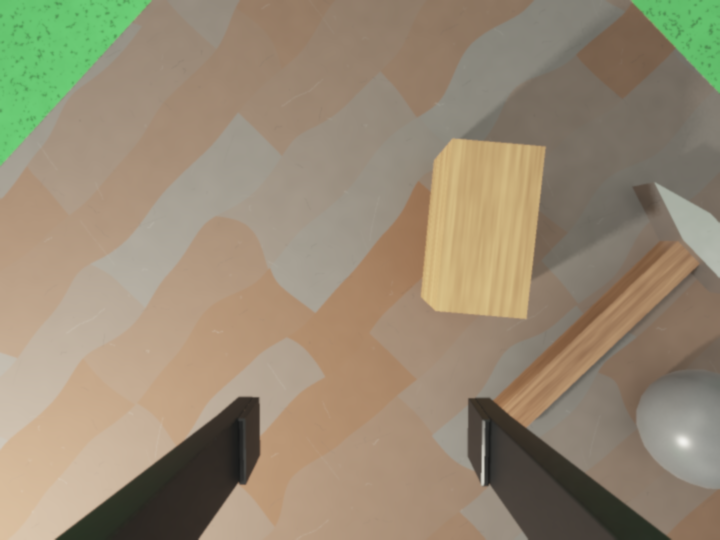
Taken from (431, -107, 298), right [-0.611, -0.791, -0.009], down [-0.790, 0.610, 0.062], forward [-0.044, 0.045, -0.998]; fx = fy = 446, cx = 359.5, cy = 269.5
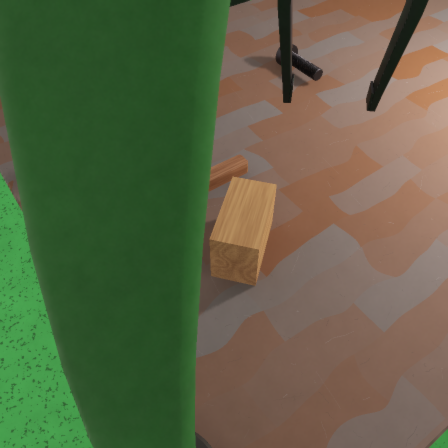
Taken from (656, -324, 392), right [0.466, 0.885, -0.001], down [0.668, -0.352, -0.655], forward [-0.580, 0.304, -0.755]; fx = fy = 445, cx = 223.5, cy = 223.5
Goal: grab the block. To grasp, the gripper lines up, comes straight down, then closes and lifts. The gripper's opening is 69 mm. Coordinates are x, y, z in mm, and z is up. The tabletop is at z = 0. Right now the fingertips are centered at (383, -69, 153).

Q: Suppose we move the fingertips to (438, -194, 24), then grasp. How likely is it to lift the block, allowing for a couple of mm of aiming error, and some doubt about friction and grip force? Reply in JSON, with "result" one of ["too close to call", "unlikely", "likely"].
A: {"result": "too close to call"}

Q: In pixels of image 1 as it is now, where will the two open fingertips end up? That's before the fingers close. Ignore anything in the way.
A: (414, 144) and (528, 144)

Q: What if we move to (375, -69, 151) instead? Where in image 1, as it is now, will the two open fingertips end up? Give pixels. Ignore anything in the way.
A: (274, 441) and (478, 442)

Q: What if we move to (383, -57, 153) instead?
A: (231, 448) and (437, 448)
